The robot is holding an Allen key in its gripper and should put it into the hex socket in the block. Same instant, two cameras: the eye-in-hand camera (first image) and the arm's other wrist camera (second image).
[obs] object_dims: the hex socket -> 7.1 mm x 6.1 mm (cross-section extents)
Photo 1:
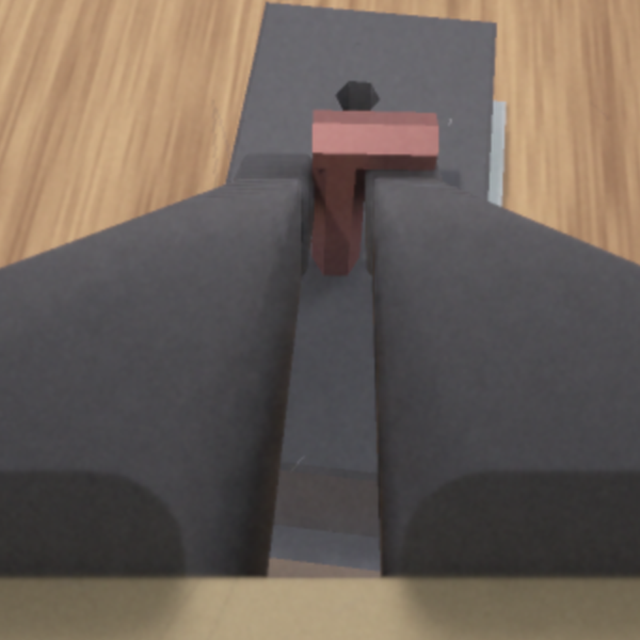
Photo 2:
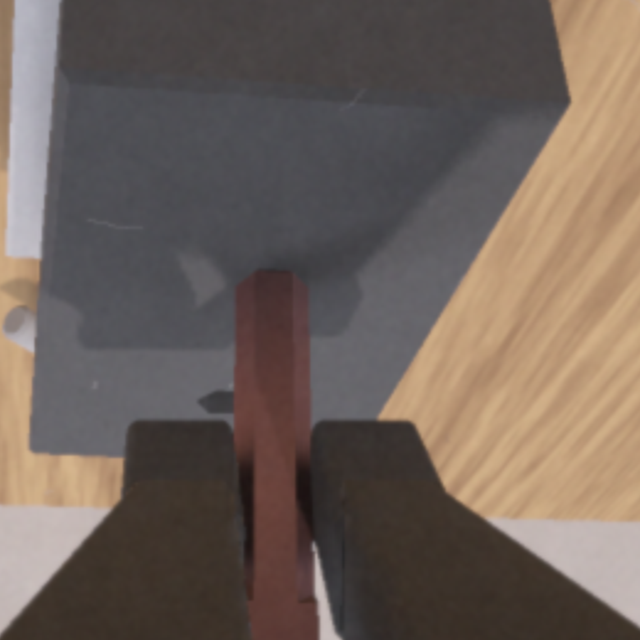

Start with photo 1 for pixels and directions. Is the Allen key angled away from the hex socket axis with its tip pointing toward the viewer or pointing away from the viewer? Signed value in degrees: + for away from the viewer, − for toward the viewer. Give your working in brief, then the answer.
Tip at (335, 258)
30 mm back along its center line: (341, 143)
If it were straight, that would be at (331, 139)
The difference has a component of 4.8 px toward the viewer
At about 7.21 px/mm, that's 4.8 / 7.21 = 0.7 mm
Its rear end leans asin(0.7 / 30) = 1° that way, so its tip points away from the viewer
Answer: 1

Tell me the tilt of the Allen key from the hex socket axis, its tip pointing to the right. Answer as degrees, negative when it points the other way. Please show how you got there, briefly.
Tip at (335, 258)
30 mm back along its center line: (341, 143)
If it were straight, that would be at (331, 139)
The difference has a component of 10.2 px to the right
At about 8.62 px/mm, that's 10.2 / 8.62 = 1.2 mm
Its rear end leans asin(1.2 / 30) = 2° that way, so its tip points to the left
Answer: -2

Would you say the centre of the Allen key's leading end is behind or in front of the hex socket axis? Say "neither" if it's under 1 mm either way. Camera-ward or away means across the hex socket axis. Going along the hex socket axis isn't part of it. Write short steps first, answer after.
Photo 1: tip at (335, 258), hex socket at (357, 97)
Photo 2: tip at (271, 283), hex socket at (228, 402)
Let g be the gap along the axis, d the offset away from photo 1's camera, and s the offset to the right in photo 1
s ≈ -3.6 mm
In photo 1 it looks -22.4 mm out along the axis: 0.59 g + 0.81 d + 0.02 s = -22.4
In photo 2 it looks -10.5 mm out along the axis: 0.92 g + 0.39 d - 0.01 s = -10.5
Solving: g = 0.3 mm, d = -27.8 mm
Answer: In front

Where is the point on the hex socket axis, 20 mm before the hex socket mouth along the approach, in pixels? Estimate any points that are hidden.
(357, 13)

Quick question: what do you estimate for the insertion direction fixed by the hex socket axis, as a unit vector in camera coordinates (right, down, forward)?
[0.00, 0.59, 0.81]

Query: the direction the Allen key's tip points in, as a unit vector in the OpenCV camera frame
[-0.04, 0.57, 0.82]

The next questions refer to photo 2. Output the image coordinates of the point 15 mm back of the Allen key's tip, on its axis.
(272, 439)

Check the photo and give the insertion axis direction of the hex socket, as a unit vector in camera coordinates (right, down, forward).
[0.00, -0.81, 0.58]

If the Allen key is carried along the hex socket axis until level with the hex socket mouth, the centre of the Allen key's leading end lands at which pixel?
(271, 280)

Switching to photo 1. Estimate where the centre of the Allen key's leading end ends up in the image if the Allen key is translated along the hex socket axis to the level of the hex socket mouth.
(335, 258)

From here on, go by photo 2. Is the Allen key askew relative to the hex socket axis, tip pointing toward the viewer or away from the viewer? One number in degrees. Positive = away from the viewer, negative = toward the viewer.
1
